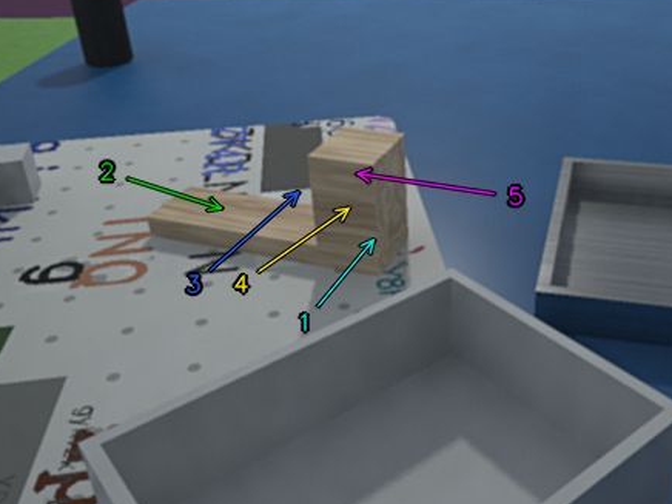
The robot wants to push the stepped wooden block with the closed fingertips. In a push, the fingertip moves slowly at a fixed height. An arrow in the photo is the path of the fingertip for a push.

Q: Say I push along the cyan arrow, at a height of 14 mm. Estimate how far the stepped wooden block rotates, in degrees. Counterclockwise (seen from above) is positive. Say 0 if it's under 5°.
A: 11
